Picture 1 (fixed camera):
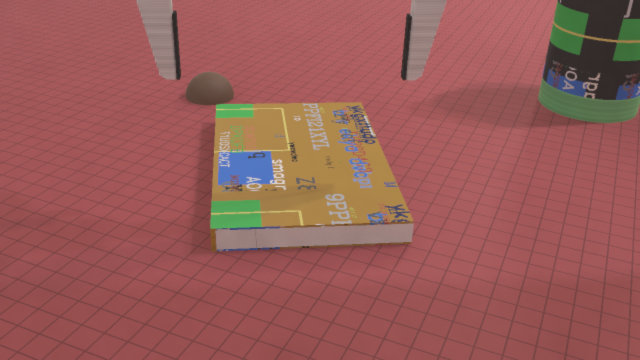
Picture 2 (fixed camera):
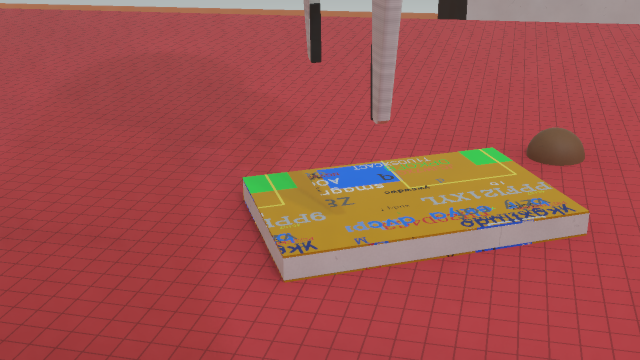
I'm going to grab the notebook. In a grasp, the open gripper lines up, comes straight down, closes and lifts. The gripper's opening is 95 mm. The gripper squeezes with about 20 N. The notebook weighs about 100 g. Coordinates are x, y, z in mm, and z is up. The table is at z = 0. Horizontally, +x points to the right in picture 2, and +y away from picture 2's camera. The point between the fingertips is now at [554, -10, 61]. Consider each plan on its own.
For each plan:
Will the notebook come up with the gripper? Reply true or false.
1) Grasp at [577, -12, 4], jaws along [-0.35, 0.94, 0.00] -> true
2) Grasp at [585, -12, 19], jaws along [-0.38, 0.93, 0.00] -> false
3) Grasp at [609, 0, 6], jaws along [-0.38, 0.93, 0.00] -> true
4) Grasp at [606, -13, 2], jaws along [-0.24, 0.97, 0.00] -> false
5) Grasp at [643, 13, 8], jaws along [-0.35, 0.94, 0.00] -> false
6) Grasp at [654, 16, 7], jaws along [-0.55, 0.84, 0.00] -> false
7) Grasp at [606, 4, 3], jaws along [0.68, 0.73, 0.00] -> false
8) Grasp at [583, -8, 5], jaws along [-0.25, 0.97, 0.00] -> true
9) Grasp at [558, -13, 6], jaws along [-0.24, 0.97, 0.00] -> true
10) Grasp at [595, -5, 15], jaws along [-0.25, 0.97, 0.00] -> false
